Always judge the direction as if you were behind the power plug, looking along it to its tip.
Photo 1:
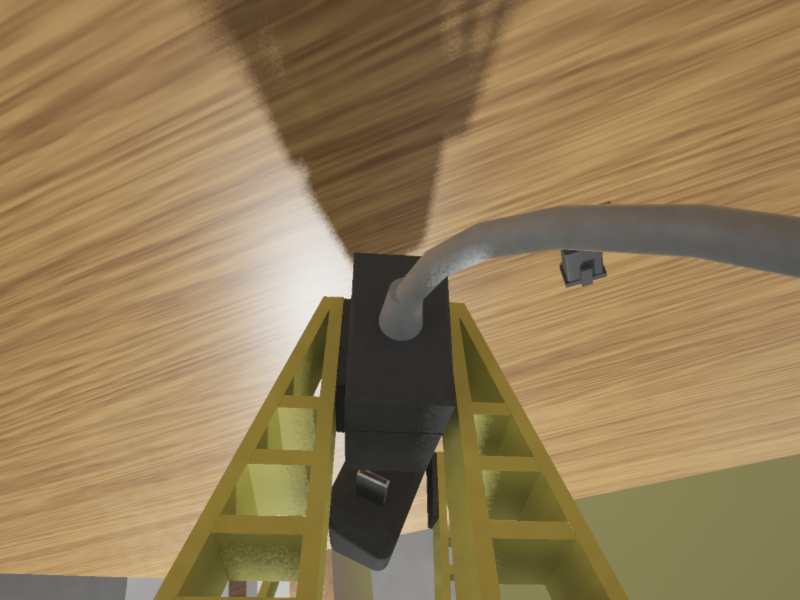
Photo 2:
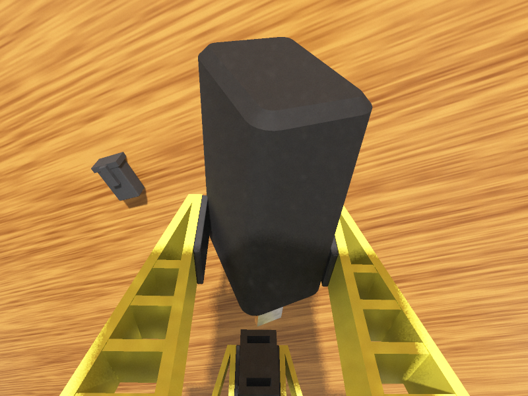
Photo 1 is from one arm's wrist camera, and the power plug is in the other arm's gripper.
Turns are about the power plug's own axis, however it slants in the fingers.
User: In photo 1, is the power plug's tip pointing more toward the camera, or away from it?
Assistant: Toward

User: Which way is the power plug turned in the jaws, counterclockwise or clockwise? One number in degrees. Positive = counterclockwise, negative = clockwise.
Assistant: 23

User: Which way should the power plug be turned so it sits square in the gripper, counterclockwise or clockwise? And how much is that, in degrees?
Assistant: 23° clockwise
